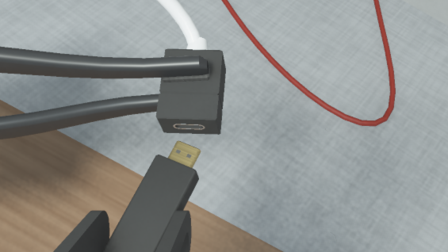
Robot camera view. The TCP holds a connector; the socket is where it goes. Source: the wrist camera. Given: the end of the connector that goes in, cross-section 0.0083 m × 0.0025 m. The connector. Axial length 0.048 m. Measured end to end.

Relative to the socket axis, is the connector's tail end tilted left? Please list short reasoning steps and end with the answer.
Tip at [189, 145]
30 mm back along its center line: [141, 236]
If it were straight, that would be at [178, 244]
The difference has a component of 38.3 px left
At about 3.58 px/mm, that's 38.3 / 3.58 = 10.7 mm
Its tail end leans asin(10.7 / 30) = 21° that way, so its tip points right
Answer: yes
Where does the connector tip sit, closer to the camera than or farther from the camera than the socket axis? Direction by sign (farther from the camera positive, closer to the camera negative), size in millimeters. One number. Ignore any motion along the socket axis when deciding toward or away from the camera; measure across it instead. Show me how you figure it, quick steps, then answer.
Tip at [189, 145], socket at [189, 126]
Gap along the axis ≈ 4.7 mm
Pushed straight in, it lands at [190, 131]
Its miss has a component of 4.8 px farther from the camera
Scale that way ≈ 1.22 px/mm
Offset = 4.8 / 1.22 = 3.9 mm
Answer: 3.9
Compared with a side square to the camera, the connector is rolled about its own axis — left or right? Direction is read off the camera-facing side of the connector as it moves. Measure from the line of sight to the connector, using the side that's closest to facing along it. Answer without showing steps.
left
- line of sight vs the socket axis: 68°
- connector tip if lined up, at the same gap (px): [187, 141]
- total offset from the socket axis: 4.0 mm
